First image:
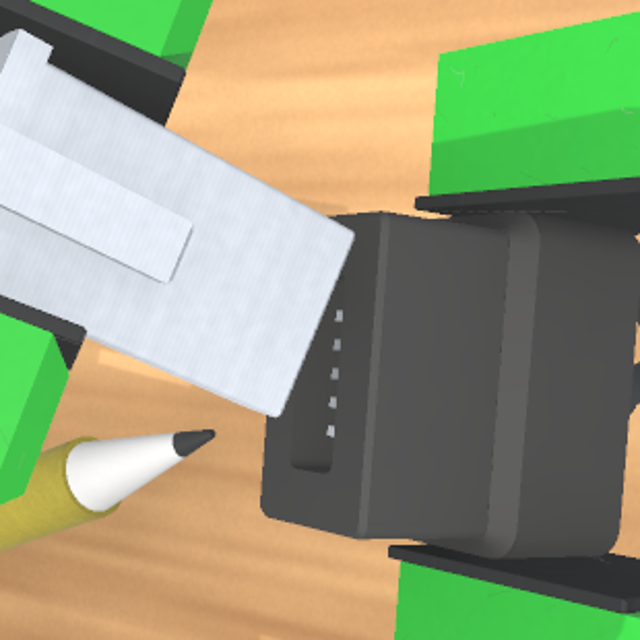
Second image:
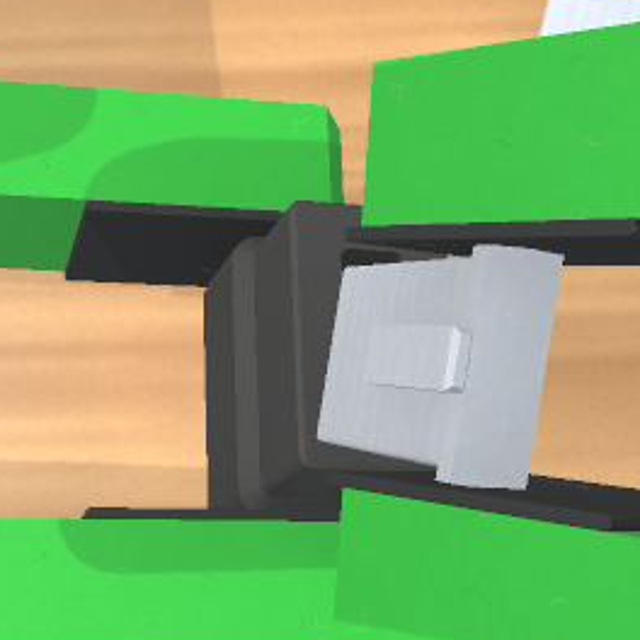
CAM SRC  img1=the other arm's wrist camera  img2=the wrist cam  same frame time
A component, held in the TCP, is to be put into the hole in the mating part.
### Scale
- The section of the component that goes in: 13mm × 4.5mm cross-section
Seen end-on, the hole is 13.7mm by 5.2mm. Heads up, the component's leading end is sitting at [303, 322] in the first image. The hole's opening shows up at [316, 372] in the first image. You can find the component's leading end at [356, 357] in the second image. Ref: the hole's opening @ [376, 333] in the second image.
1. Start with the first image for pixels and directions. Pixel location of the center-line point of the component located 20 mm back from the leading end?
[28, 187]
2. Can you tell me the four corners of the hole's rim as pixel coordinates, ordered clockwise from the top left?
[303, 273], [346, 271], [331, 475], [289, 467]
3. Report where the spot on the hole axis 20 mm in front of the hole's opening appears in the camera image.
[41, 351]
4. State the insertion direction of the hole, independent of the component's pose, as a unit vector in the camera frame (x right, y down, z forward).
[0.82, 0.03, 0.58]
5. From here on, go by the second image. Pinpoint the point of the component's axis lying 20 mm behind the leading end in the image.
[474, 366]
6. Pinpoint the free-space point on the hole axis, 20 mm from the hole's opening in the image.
[480, 240]
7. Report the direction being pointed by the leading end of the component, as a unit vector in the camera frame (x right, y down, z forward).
[-0.32, -0.05, 0.95]
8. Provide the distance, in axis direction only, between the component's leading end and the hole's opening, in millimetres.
3.3 mm
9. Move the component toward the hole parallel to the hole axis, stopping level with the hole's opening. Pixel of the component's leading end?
[342, 370]
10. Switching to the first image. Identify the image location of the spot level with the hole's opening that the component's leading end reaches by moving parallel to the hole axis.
[344, 326]
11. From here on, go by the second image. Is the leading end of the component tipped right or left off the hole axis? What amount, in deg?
left, 3°
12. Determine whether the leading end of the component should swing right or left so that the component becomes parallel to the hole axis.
right
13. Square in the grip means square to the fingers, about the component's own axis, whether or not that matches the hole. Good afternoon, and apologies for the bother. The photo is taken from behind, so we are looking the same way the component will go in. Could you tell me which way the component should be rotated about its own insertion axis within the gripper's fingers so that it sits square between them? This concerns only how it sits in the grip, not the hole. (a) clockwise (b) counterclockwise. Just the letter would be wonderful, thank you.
b
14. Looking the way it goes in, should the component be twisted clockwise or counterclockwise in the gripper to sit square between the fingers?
It should be twisted counterclockwise in the gripper.
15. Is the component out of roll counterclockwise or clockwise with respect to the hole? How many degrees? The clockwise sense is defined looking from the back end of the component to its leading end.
clockwise, 6°
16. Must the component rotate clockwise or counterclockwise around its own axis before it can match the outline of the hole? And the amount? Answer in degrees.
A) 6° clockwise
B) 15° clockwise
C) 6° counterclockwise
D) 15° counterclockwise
C
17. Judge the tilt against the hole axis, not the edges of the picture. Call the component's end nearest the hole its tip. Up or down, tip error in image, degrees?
Up 18°
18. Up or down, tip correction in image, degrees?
Down 18°
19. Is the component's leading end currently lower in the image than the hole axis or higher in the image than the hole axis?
lower
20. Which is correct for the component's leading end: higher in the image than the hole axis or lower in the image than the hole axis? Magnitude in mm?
lower, 3.2 mm
